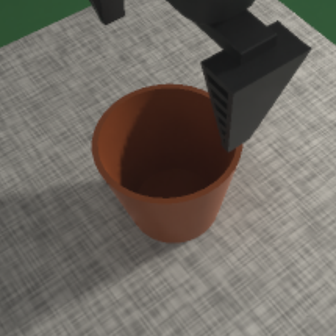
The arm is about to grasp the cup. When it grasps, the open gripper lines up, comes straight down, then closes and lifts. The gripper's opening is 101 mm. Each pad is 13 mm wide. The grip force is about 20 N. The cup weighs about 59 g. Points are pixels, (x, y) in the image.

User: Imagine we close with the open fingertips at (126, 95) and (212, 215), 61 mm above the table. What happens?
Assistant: It's held firmly, and lifts cleanly.
